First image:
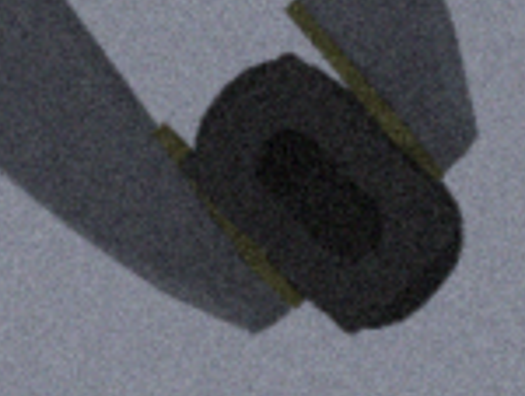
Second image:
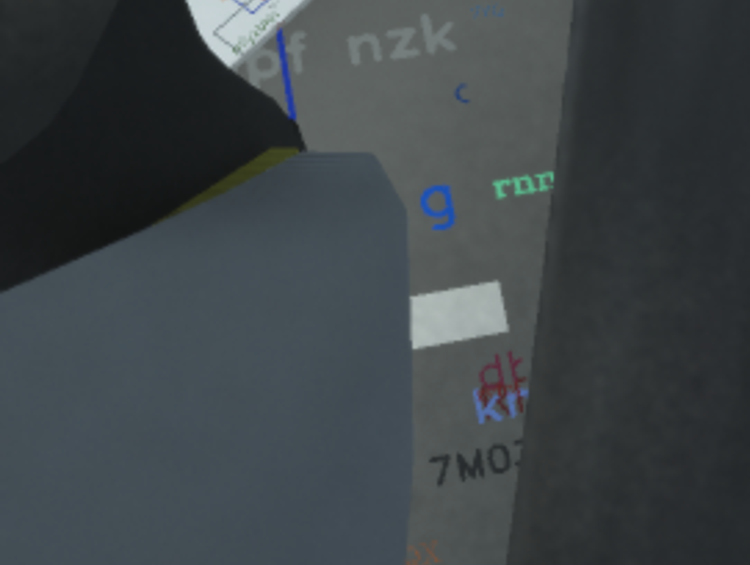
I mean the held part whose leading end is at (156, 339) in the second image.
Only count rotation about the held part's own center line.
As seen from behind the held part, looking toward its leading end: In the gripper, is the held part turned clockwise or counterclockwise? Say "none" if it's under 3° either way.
clockwise

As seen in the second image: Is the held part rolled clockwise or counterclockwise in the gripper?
clockwise
